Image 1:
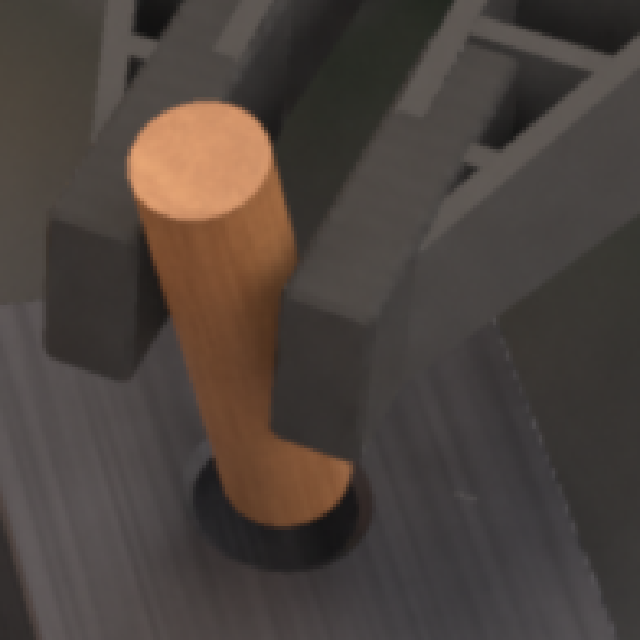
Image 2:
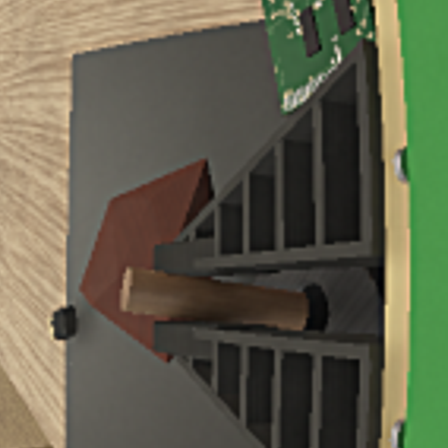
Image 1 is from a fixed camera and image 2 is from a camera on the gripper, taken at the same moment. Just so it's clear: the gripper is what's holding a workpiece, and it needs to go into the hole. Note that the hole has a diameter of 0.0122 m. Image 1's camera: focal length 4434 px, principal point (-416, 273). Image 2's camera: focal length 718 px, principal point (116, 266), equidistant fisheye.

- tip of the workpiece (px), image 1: (286, 470)
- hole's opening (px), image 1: (277, 495)
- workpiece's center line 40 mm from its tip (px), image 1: (200, 165)
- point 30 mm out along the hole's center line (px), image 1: (331, 232)
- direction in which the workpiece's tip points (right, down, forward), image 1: [0.27, 0.54, 0.80]
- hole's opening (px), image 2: (310, 310)
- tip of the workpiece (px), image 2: (299, 312)
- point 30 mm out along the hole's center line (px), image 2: (196, 321)
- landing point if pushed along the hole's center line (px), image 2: (310, 311)
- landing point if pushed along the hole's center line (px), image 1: (280, 496)

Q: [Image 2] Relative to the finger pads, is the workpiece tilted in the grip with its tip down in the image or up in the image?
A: down

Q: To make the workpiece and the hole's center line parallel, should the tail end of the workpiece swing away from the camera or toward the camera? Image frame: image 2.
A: toward

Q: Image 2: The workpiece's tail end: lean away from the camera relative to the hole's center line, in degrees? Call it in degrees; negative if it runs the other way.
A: 12

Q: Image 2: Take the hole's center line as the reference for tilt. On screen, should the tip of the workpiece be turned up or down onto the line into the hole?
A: up

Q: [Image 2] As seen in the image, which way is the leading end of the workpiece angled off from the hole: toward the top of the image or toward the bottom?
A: bottom
